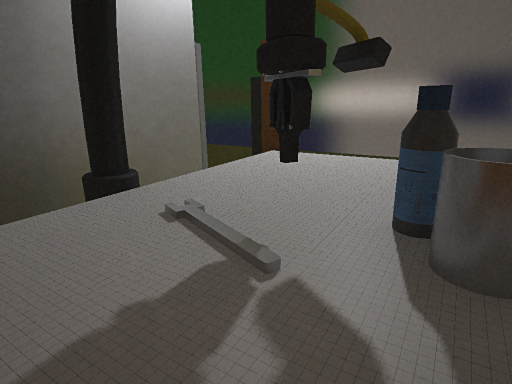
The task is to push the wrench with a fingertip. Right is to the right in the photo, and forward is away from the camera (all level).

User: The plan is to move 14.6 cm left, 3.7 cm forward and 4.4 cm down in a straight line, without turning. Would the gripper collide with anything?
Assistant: No.
